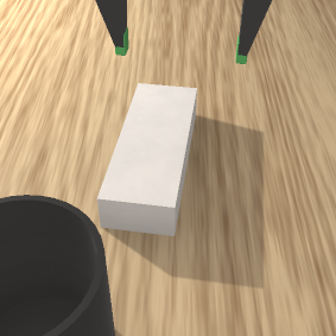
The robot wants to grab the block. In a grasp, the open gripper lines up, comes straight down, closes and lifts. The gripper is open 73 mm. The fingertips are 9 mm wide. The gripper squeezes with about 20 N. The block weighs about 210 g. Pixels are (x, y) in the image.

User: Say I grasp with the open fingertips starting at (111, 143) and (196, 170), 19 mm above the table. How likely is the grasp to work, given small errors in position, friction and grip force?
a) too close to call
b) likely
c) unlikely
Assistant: b
